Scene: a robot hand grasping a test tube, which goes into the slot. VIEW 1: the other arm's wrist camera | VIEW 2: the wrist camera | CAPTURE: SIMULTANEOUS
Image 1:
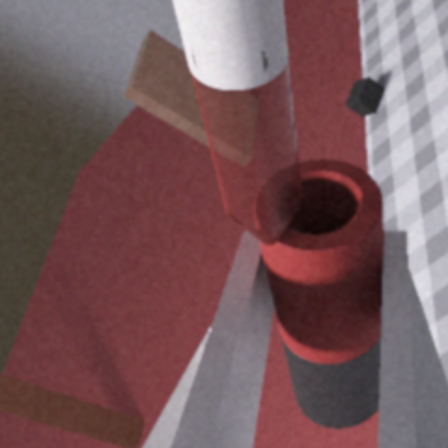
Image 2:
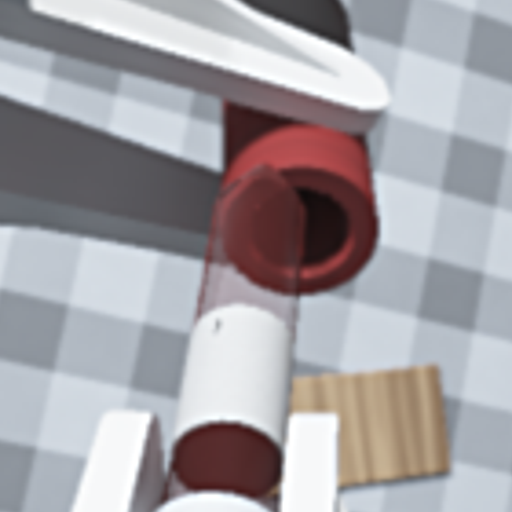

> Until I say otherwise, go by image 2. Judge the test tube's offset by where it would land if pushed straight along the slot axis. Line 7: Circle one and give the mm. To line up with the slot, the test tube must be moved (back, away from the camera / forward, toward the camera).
Back, away from the camera, 10 mm
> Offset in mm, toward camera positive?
10 mm
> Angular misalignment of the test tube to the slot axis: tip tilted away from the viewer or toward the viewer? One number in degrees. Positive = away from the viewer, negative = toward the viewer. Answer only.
0
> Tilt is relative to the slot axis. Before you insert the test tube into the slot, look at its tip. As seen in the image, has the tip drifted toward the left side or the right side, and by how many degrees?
The right side, 5 degrees
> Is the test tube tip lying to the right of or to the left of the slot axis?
left
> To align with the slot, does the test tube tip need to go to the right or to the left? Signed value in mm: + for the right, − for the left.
4
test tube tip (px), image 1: (270,238)
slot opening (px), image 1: (318,201)
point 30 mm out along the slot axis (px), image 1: (299,52)
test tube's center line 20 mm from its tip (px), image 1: (255,153)
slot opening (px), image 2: (300,233)
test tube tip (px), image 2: (265,172)
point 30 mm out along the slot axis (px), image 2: (310,372)
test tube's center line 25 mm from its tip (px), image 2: (250,284)
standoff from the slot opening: 0 mm
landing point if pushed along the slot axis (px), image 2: (265,171)
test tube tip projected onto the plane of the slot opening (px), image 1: (270,239)
